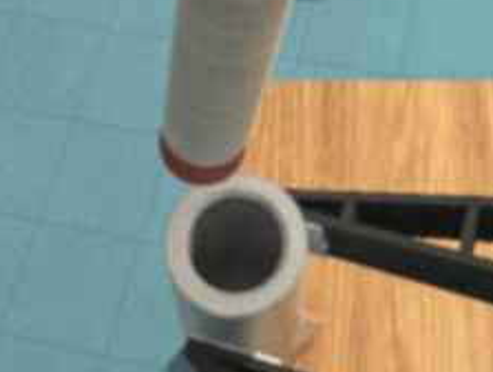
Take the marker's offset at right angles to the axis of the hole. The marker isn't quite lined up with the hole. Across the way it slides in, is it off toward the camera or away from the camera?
away
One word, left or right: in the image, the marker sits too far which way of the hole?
left
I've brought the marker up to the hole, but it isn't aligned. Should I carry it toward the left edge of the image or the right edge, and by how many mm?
The right edge, 4 mm
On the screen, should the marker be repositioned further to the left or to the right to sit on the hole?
It should be repositioned further to the right.
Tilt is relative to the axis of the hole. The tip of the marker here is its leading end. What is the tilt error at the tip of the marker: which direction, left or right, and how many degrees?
Left, 6°
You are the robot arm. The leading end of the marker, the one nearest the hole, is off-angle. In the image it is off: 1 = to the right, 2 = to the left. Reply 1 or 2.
2
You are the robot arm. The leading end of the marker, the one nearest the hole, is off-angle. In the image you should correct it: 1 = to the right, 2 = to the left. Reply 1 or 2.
1
